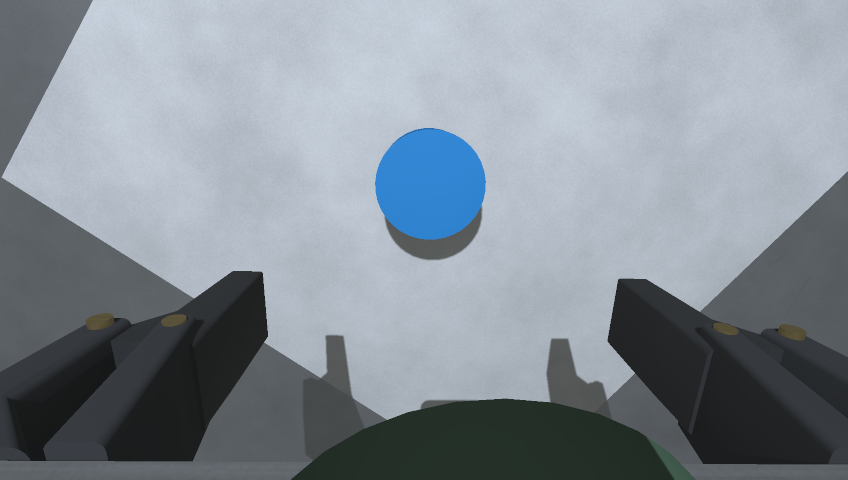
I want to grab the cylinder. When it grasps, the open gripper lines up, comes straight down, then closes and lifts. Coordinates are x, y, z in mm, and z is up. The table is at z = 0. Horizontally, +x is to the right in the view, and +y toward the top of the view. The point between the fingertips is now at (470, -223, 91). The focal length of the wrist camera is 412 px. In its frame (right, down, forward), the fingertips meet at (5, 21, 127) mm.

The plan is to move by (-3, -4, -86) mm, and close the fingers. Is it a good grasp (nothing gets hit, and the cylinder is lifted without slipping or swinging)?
No.
